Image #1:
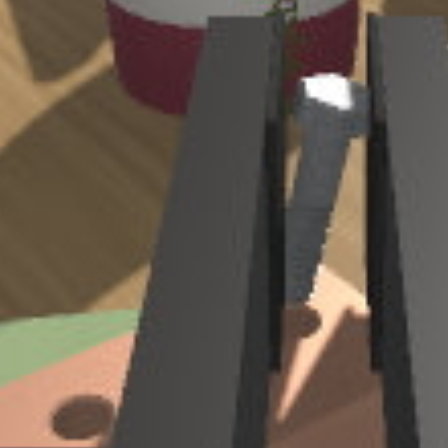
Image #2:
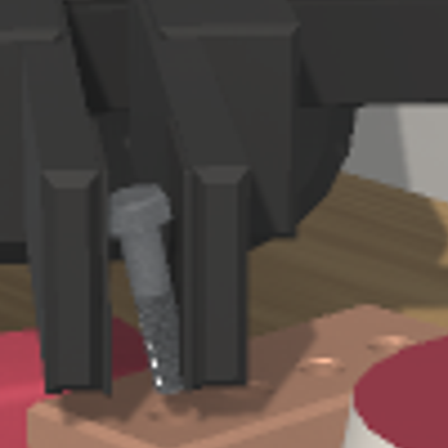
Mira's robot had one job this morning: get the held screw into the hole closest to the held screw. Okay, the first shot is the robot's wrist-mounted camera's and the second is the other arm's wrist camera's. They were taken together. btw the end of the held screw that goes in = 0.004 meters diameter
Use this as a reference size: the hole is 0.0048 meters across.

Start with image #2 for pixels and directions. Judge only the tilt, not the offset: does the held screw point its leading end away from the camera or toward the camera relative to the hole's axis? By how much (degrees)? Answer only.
Away, 1.2°

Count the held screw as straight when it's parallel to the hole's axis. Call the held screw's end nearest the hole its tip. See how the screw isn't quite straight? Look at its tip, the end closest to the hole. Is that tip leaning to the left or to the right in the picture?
Right

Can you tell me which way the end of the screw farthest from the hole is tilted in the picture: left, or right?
Left

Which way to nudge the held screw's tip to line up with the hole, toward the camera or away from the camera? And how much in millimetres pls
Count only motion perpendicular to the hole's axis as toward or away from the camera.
0 mm
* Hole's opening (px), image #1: (291, 321)
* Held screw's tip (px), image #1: (290, 291)
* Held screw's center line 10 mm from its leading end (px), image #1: (313, 194)
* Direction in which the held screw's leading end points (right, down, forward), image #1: [-0.21, 0.89, 0.42]
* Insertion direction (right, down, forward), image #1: [0.00, 0.90, 0.43]
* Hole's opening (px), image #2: (173, 413)
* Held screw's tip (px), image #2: (174, 386)
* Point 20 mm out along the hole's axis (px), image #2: (172, 217)
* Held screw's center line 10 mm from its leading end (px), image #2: (152, 291)
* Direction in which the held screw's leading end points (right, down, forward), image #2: [0.21, 0.89, 0.40]
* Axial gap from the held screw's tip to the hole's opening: 3 mm
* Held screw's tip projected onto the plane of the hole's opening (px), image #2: (174, 414)
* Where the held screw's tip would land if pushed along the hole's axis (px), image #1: (291, 319)
